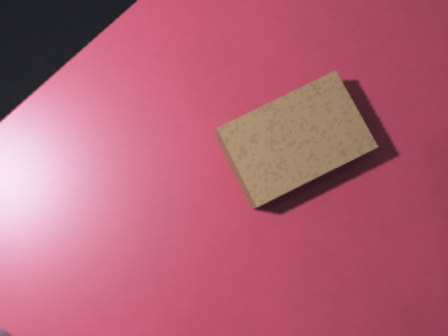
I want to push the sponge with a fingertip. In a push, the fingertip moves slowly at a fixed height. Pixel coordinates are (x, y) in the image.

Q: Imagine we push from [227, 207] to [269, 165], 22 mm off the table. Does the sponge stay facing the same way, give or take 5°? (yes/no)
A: yes
